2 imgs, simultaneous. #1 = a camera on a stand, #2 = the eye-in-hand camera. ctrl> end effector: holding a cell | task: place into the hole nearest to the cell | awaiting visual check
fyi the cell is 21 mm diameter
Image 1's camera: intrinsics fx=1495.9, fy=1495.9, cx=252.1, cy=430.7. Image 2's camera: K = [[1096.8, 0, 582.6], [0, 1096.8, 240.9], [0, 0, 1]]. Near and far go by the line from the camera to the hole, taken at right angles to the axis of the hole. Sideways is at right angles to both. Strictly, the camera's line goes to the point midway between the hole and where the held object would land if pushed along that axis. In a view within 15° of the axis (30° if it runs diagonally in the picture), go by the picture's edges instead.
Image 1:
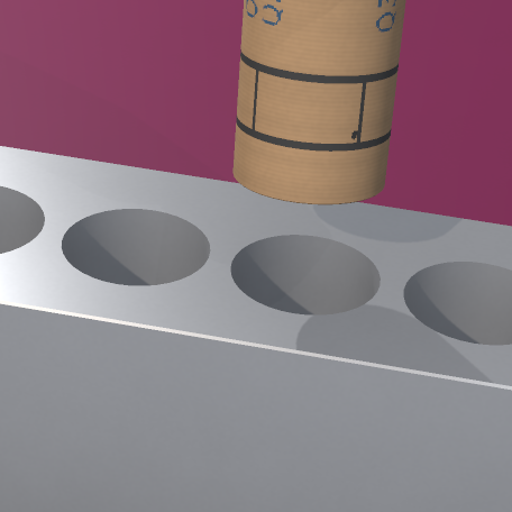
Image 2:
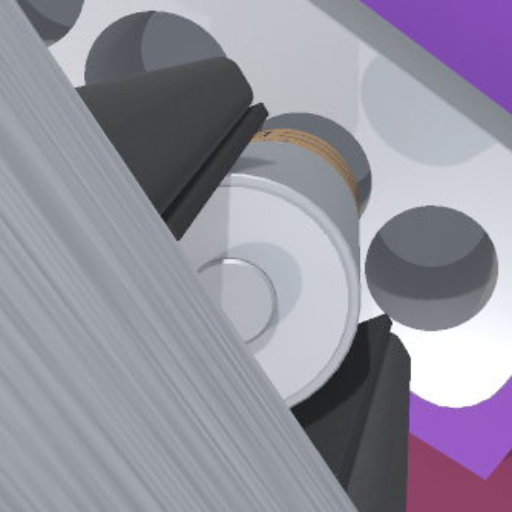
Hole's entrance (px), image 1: (305, 273)
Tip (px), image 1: (308, 179)
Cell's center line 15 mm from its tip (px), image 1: (318, 72)
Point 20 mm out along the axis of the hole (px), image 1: (319, 148)
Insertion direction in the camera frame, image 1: [-0.07, 0.79, 0.61]
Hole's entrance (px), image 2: (301, 180)
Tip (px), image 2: (284, 201)
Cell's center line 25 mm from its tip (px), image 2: (271, 225)
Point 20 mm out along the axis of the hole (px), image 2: (285, 215)
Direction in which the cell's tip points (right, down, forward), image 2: [-0.20, -0.15, 0.97]
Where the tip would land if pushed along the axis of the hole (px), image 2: (296, 176)
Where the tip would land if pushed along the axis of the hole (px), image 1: (299, 272)
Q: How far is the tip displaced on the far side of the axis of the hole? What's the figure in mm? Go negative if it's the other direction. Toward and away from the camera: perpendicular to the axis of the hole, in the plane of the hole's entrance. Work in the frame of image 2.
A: 0
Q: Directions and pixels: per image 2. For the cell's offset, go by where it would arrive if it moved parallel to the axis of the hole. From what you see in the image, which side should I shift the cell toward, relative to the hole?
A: The right
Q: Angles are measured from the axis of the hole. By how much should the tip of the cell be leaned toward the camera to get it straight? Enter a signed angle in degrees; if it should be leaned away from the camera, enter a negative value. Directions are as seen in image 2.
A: 9°
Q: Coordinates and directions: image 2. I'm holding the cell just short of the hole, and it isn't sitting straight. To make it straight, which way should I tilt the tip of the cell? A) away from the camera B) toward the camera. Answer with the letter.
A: B
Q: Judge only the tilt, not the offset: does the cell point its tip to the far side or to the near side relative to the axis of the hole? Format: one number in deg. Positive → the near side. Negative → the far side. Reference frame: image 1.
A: +9
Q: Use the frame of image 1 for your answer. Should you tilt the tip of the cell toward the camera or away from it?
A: away
